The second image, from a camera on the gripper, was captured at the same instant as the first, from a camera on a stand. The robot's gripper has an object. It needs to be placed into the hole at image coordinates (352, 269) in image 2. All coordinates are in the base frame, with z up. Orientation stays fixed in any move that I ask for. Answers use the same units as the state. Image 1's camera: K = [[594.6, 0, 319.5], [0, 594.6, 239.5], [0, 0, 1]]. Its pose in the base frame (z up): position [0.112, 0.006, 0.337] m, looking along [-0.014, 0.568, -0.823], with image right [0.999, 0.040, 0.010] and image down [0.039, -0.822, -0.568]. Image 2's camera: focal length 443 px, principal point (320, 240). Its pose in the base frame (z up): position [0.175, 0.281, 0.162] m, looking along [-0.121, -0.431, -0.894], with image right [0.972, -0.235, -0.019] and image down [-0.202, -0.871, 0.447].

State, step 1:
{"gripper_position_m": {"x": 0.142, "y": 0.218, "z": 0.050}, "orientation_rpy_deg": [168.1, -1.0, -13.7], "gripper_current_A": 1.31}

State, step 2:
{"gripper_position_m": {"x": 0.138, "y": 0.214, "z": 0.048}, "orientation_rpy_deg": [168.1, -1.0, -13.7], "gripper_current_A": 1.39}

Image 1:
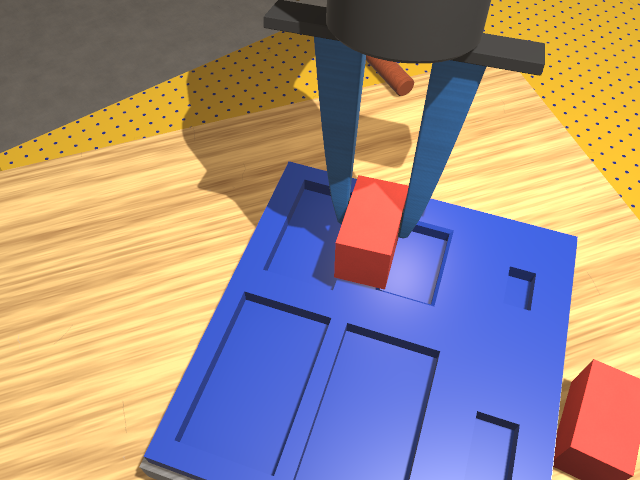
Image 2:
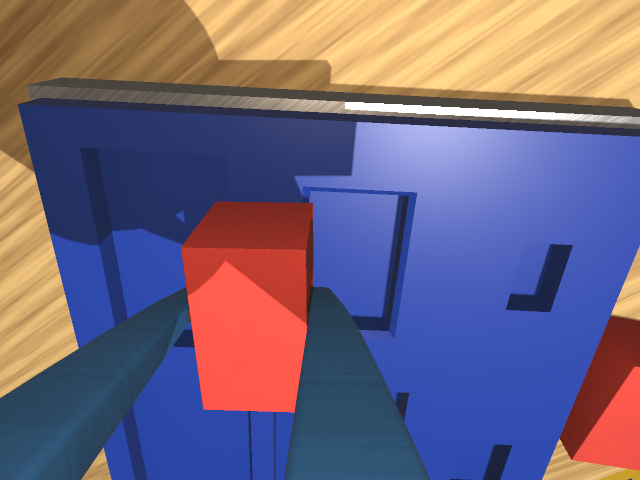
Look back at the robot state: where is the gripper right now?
{"x": 0.138, "y": 0.214, "z": 0.048}
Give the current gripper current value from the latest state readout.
1.39 A
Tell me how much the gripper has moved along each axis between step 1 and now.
{"x": -0.004, "y": -0.004, "z": -0.002}
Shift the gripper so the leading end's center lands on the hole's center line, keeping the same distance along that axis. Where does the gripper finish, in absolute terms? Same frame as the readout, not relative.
{"x": 0.166, "y": 0.209, "z": 0.048}
